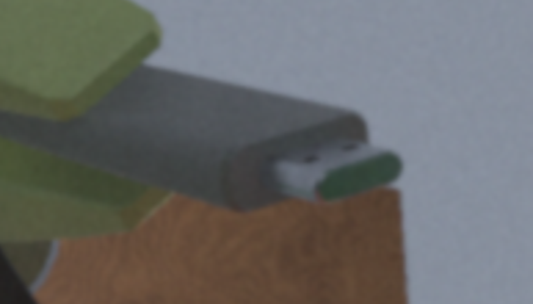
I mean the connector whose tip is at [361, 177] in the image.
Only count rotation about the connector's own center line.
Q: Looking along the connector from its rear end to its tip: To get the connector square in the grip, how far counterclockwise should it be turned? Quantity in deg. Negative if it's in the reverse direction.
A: -25.2
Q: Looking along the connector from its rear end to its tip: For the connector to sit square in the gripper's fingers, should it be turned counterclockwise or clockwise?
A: clockwise
